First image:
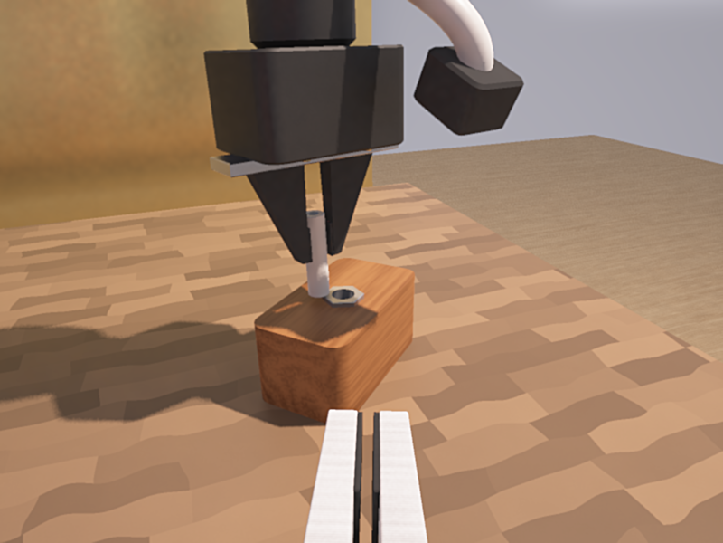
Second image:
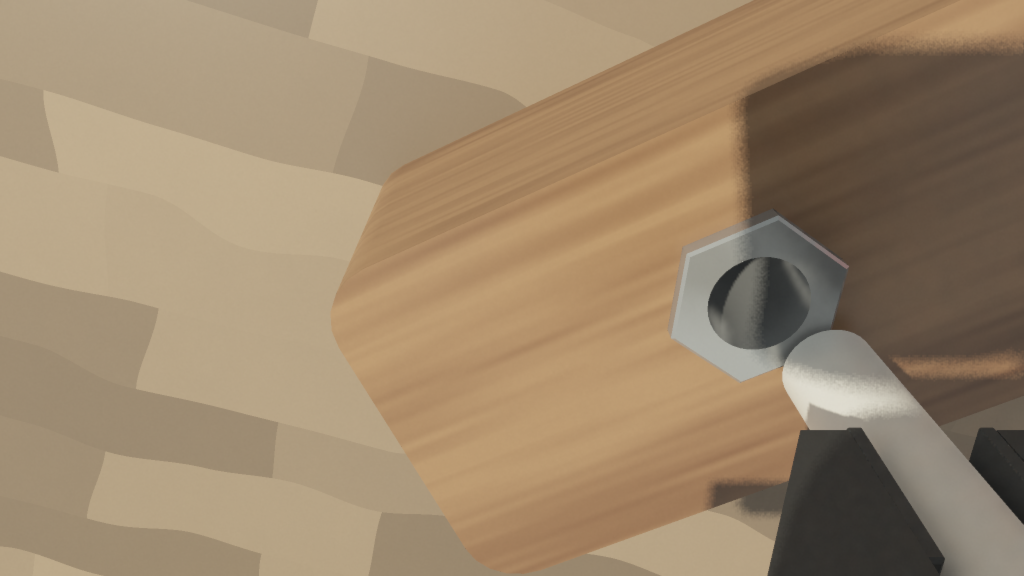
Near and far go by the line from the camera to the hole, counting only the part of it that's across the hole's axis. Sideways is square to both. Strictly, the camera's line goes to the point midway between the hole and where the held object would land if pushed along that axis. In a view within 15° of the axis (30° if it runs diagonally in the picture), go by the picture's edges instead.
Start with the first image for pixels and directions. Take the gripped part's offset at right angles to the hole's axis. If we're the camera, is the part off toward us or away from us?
away from us

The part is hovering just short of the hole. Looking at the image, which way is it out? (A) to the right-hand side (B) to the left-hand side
B

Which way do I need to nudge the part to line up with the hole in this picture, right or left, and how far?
Right, 13 mm

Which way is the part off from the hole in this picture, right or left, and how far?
Left, 13 mm
